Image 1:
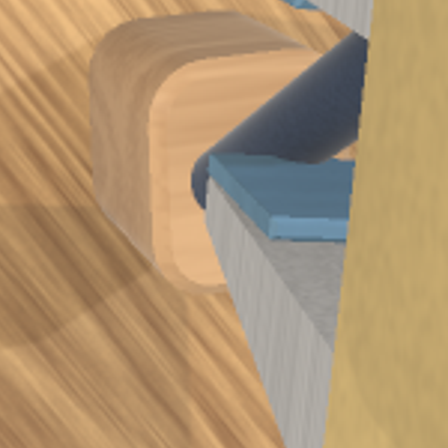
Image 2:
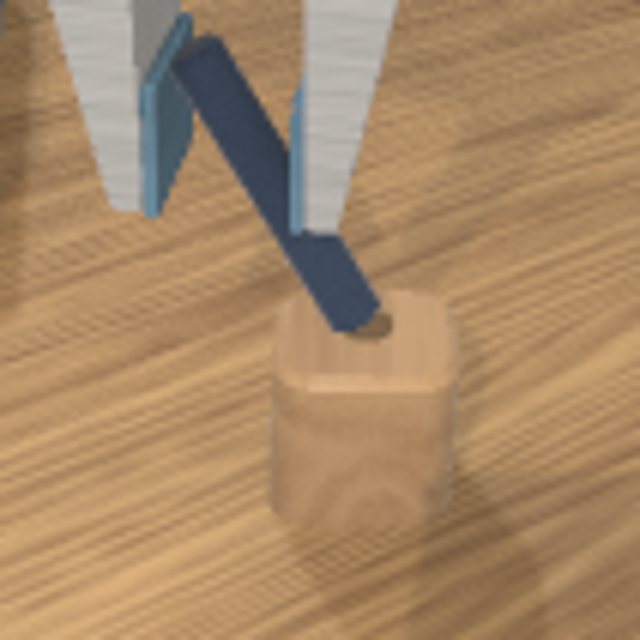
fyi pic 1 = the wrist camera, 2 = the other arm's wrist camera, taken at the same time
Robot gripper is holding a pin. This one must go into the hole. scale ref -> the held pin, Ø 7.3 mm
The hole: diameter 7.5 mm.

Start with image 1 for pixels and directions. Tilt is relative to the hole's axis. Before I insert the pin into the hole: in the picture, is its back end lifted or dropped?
Lifted
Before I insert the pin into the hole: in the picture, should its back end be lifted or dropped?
Dropped
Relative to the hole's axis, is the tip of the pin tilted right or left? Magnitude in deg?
2° left
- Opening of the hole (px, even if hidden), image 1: [270, 171]
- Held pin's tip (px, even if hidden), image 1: [222, 185]
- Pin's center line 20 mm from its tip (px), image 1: [300, 128]
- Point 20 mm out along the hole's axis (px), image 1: [353, 231]
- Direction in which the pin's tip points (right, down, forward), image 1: [-0.32, 0.45, 0.83]
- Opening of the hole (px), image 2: [366, 325]
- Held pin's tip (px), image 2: [357, 318]
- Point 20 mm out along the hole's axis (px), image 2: [374, 198]
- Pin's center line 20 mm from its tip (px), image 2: [283, 197]
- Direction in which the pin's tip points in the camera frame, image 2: [0.41, 0.83, 0.37]
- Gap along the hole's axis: 6 mm
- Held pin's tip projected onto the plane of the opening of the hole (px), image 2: [355, 359]
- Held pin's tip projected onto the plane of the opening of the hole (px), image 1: [200, 167]
